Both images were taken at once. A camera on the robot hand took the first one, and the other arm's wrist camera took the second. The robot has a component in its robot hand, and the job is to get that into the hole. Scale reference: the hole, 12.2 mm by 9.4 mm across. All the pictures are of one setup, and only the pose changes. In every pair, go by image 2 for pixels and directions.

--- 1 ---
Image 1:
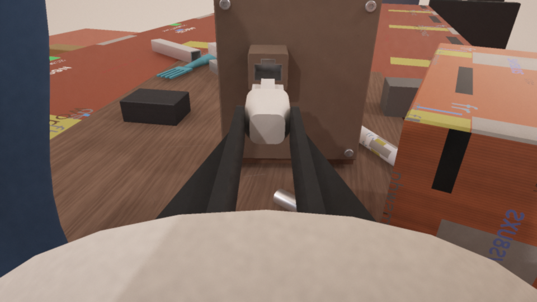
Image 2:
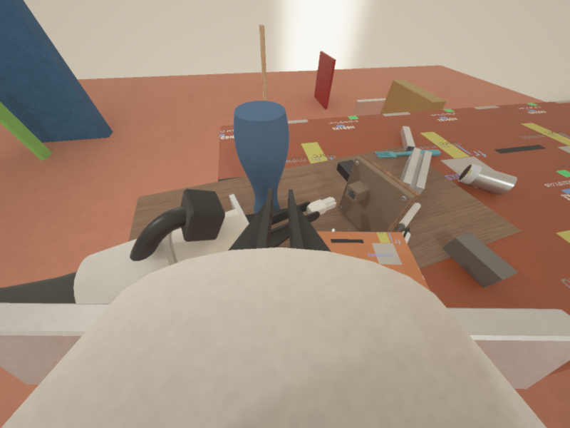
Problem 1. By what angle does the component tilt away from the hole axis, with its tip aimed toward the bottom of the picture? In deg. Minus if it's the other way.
0
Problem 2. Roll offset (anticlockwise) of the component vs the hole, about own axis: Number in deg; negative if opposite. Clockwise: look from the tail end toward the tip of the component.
0
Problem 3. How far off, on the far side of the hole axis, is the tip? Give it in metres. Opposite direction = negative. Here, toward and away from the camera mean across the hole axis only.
0.0000
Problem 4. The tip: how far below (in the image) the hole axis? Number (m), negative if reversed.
0.0000
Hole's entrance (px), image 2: [351, 194]
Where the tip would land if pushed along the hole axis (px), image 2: [351, 194]

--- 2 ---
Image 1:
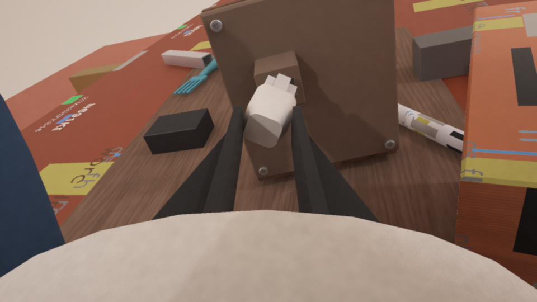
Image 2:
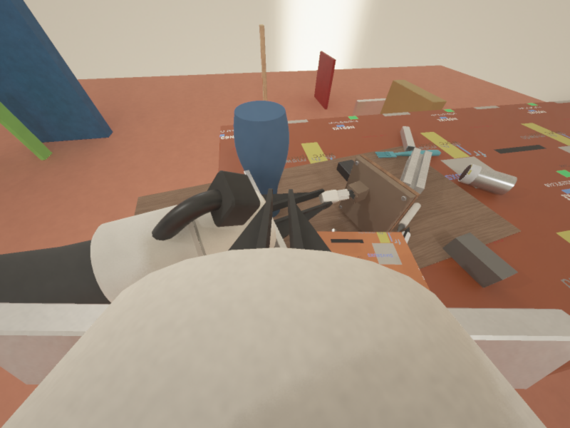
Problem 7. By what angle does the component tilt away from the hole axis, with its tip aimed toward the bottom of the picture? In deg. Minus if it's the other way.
+11
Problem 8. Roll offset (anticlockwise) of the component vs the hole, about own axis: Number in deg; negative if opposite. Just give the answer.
-33
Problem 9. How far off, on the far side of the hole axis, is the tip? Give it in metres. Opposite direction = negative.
-0.0036
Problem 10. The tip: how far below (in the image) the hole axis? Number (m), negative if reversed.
-0.0020
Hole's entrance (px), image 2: [351, 194]
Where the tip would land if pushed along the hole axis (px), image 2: [352, 192]

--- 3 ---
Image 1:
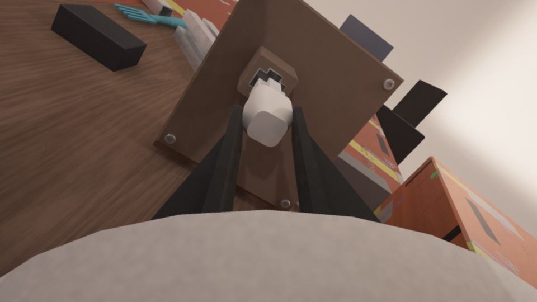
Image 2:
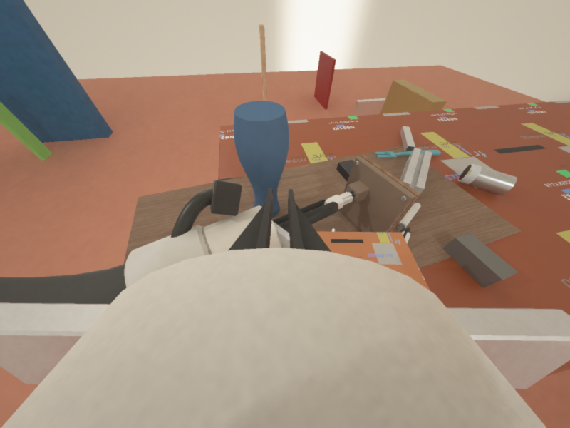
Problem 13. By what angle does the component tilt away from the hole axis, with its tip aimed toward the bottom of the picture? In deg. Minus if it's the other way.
-1
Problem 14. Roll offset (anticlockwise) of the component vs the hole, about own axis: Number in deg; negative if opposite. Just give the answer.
+4
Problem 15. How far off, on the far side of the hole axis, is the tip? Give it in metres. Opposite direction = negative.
+0.0007
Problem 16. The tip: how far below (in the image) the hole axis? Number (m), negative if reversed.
+0.0018
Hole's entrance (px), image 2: [351, 194]
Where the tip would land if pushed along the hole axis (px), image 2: [351, 195]

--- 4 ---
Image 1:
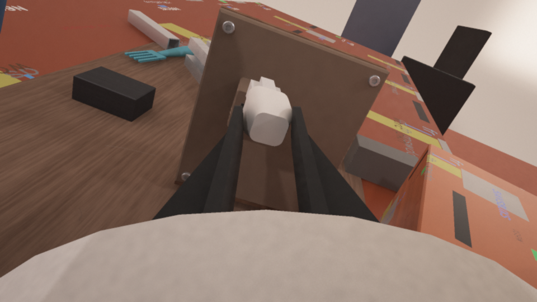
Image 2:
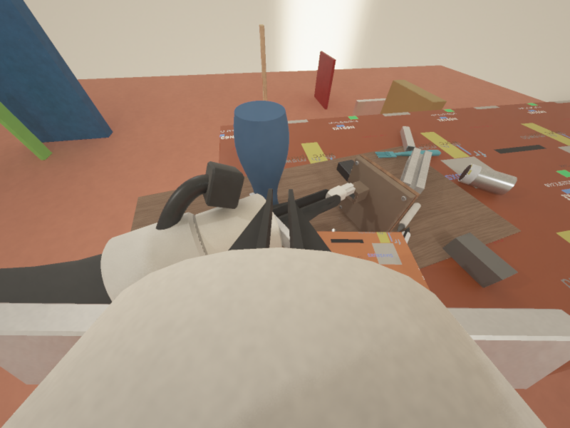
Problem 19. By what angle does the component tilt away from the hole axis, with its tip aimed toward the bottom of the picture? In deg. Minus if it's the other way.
-3
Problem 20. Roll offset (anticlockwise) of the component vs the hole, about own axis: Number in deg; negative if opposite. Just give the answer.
+1
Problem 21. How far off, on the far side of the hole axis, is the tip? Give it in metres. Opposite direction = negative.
-0.0104
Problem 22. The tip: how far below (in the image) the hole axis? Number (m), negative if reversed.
-0.0073
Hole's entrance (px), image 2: [351, 194]
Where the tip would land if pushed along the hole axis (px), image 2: [354, 186]
